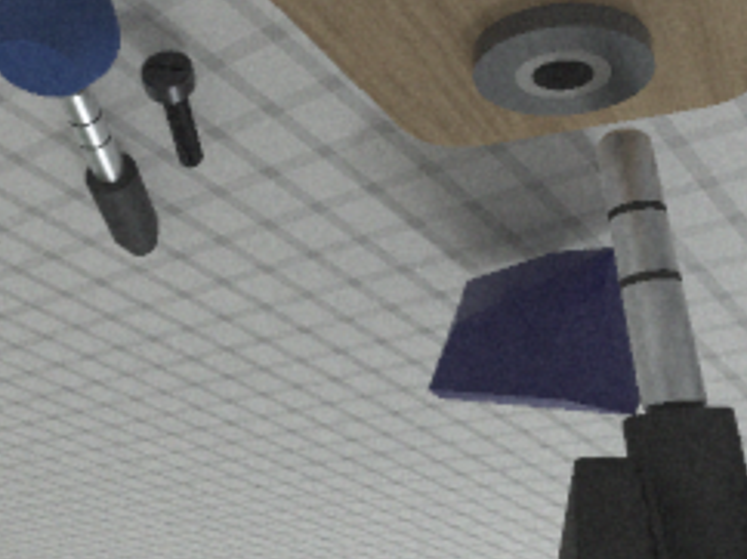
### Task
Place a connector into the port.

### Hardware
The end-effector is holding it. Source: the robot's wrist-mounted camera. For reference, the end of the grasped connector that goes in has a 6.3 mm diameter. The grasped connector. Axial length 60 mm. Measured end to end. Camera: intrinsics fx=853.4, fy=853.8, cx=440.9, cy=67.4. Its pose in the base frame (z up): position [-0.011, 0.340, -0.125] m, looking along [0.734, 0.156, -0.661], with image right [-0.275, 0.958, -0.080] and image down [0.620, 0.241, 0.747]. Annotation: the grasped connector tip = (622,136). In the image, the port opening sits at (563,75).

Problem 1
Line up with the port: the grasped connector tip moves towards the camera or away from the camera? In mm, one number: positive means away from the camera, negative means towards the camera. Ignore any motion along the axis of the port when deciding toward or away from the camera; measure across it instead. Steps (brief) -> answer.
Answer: Tip at (622,136), port at (563,75)
Gap along the axis ≈ 3.0 mm
Pushed straight in, it lands at (619,113)
Its miss has a component of 42.8 px away from the camera
Scale that way ≈ 4.18 px/mm
Offset = 42.8 / 4.18 = 10.2 mm
So: -10.2
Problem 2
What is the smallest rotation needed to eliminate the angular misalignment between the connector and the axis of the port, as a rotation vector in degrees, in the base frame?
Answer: [4, 1, -1]
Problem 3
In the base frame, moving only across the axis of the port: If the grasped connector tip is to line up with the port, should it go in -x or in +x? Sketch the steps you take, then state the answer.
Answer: Move right ≈ -5.8 mm, along [-0.46, 0.89, -0.04]
Move away from the camera ≈ -10.2 mm, along [0.87, 0.44, -0.21]
x: -5.8 × -0.46 + -10.2 × 0.87 = -6.2 mm
So: -x
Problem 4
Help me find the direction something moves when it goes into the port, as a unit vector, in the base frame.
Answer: [-0.17, -0.13, -0.98]
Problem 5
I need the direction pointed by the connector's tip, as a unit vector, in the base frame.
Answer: [-0.15, -0.20, -0.97]
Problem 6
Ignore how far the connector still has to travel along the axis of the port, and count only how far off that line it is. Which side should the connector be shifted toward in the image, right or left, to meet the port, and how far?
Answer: Left, 5.8 mm
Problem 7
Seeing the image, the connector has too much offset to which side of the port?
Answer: The right
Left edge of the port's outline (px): (531,78)
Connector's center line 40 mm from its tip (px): (699,532)
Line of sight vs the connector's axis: 66°
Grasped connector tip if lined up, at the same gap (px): (565,99)
